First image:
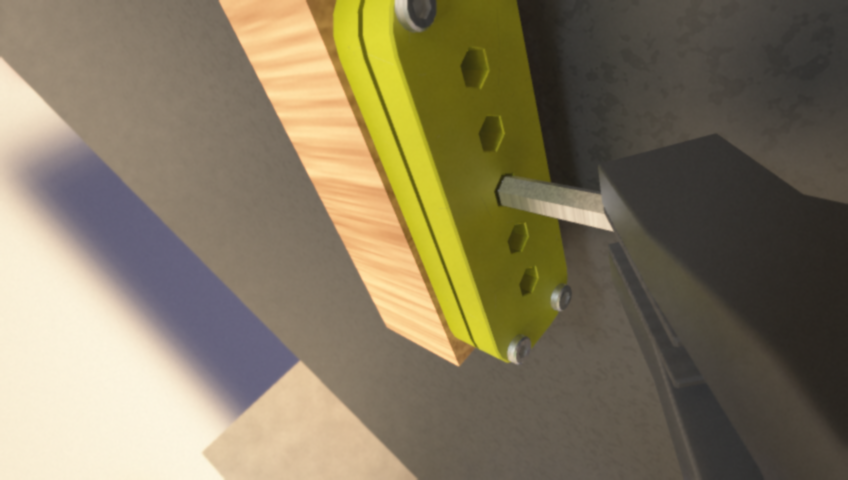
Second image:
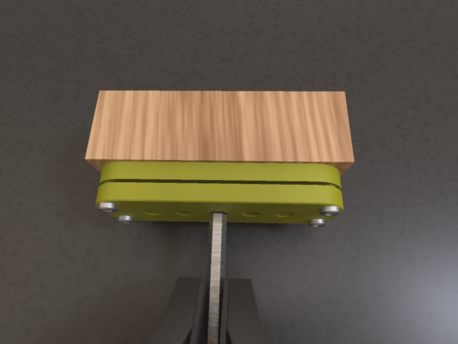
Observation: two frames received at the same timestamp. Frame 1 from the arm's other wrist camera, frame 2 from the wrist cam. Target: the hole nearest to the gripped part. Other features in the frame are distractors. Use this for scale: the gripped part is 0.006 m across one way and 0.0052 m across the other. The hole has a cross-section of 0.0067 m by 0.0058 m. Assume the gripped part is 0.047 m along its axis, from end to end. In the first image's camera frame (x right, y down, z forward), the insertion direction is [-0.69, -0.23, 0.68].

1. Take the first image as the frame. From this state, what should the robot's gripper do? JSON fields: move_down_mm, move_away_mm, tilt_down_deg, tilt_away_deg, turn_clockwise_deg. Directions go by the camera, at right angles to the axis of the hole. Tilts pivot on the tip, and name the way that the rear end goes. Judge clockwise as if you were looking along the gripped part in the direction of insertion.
{"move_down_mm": 0.0, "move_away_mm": 0.0, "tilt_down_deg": 0, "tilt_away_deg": 0, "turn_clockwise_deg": 0}
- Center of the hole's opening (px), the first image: (506,190)
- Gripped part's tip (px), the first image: (506,190)
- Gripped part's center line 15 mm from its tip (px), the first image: (580,205)
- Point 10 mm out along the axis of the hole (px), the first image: (553,199)
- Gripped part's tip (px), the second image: (218,214)
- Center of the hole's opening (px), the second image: (218,213)
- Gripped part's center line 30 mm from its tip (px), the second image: (214,307)
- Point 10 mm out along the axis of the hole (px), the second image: (217,242)
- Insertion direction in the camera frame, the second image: [0.02, -0.93, 0.36]
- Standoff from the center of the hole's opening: 0.2 mm
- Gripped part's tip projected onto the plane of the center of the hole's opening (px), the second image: (218,213)
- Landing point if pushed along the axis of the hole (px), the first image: (506,190)
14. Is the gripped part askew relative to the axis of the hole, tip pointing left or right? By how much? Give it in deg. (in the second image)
0 deg
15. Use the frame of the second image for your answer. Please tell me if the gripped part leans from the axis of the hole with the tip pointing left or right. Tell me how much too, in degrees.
0 deg
